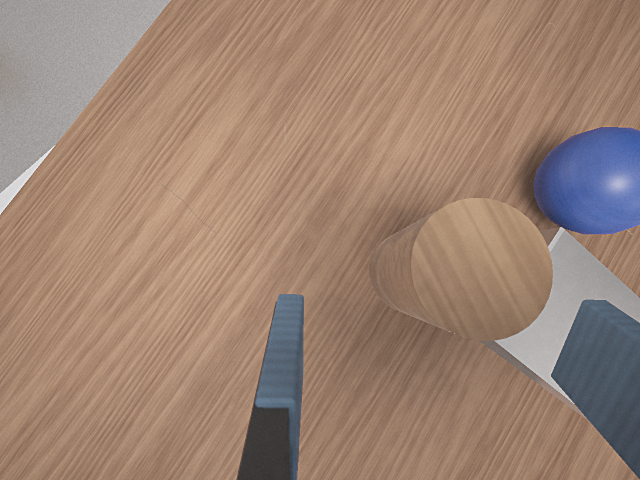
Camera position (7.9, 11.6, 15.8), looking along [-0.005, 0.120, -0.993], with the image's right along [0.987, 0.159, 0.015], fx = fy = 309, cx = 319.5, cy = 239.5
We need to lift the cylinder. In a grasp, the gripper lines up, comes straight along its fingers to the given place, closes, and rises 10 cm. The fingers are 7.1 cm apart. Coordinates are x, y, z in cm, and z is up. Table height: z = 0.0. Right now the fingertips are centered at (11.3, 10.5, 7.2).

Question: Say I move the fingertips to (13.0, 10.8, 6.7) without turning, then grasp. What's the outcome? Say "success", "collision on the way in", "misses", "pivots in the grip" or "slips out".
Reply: slips out

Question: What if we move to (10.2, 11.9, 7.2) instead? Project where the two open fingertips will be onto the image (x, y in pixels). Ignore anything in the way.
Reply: (272, 276) and (528, 281)

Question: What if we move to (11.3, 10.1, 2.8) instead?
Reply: (306, 323) and (477, 326)
